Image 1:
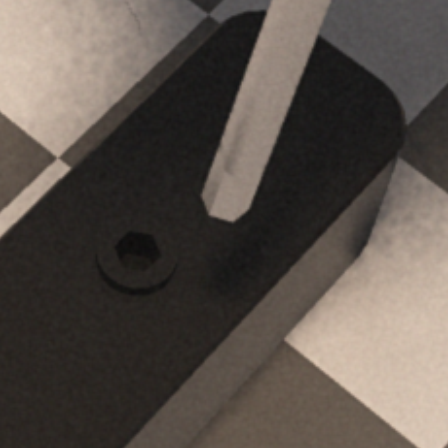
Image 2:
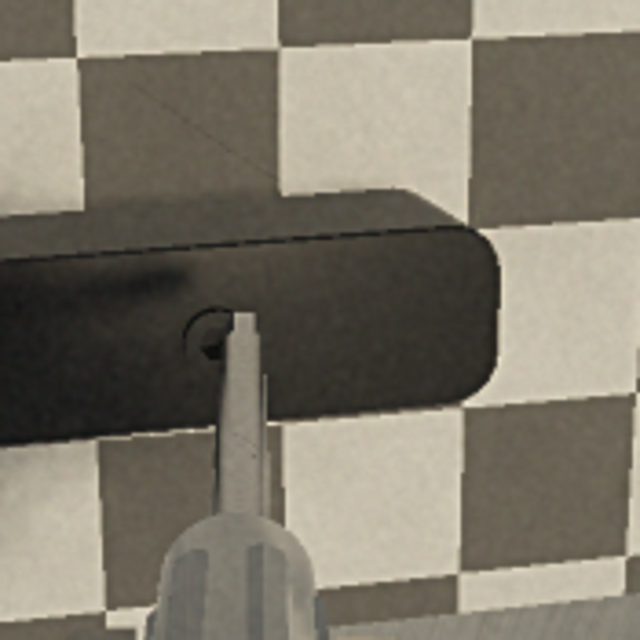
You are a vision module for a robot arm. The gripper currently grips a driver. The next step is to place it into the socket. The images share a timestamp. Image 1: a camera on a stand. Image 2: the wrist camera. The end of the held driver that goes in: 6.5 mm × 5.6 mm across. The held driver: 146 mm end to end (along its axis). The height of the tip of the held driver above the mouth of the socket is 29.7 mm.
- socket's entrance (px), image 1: (137, 251)
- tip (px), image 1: (224, 204)
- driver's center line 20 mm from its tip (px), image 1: (259, 110)
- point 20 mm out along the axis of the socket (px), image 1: (145, 187)
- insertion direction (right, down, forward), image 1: [-0.03, 0.50, 0.86]
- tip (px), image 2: (244, 328)
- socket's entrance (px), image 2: (217, 343)
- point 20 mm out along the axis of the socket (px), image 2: (239, 380)
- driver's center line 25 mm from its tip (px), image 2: (242, 384)
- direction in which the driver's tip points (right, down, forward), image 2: [0.05, -0.26, 0.96]
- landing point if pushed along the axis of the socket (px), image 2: (210, 279)
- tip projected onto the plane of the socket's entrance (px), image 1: (204, 297)
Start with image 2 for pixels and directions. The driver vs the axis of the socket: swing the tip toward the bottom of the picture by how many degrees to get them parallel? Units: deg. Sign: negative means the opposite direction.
0.7
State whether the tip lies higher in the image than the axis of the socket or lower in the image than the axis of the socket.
higher
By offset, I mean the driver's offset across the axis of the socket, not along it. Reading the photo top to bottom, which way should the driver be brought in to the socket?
Toward the bottom
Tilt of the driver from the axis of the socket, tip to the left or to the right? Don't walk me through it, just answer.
right
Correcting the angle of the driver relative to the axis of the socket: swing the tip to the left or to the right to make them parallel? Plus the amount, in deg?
11.9° left
